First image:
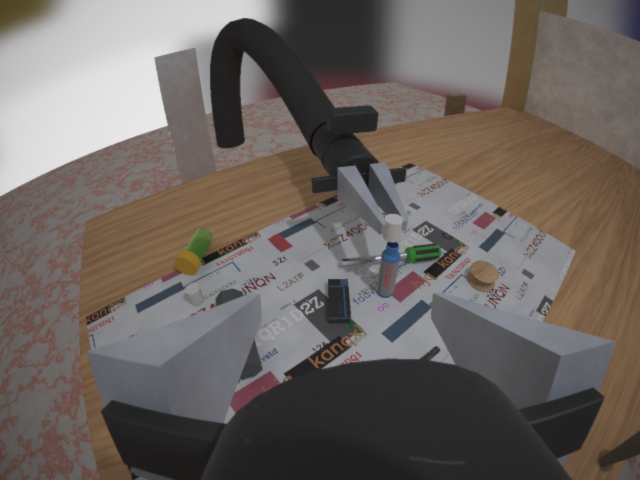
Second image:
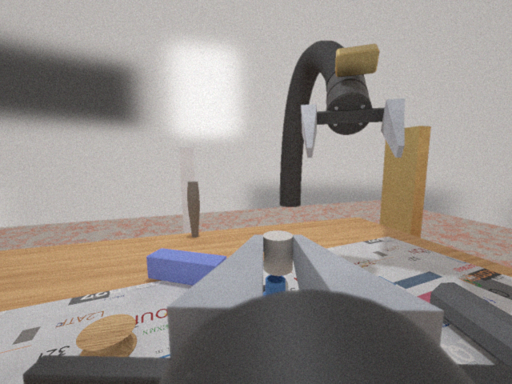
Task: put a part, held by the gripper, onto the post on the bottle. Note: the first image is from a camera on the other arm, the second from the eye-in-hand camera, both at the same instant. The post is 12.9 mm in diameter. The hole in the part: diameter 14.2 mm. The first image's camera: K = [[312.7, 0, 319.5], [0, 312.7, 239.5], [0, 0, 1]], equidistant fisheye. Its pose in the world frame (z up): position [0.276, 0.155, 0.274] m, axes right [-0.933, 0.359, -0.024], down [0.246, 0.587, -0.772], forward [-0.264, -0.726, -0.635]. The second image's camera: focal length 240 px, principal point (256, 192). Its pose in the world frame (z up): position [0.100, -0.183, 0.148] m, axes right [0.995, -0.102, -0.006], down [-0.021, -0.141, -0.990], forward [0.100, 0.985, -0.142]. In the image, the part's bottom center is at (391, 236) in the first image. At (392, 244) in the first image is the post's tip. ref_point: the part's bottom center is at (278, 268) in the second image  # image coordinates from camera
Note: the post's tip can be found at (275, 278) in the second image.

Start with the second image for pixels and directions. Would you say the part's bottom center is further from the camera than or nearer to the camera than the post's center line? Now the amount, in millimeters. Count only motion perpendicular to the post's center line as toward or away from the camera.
2.8 mm nearer
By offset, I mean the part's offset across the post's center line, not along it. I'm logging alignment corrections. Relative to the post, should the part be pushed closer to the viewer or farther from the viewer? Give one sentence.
It should be pushed farther from the viewer.
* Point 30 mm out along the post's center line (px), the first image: (396, 220)
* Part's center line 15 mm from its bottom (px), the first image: (393, 224)
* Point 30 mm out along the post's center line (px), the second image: (275, 233)
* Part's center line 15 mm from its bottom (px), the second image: (277, 245)
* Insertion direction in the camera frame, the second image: [0.01, 0.99, 0.14]
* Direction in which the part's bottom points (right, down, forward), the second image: [0.02, 0.99, 0.15]
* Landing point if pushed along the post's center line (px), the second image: (277, 281)
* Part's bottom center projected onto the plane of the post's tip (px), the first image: (390, 243)
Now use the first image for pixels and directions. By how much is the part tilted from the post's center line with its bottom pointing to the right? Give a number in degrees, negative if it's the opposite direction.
-0.1
